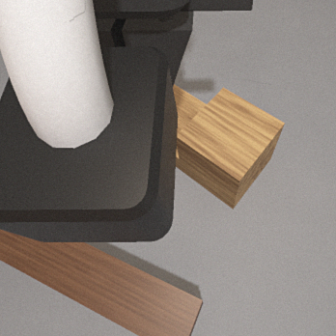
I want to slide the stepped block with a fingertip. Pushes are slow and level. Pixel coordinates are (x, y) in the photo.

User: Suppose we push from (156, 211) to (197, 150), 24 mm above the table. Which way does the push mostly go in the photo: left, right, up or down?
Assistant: up

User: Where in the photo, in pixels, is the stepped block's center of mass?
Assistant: (207, 139)

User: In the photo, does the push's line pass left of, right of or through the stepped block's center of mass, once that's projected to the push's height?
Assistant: Through it

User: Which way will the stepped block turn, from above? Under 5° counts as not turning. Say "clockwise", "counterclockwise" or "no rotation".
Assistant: no rotation
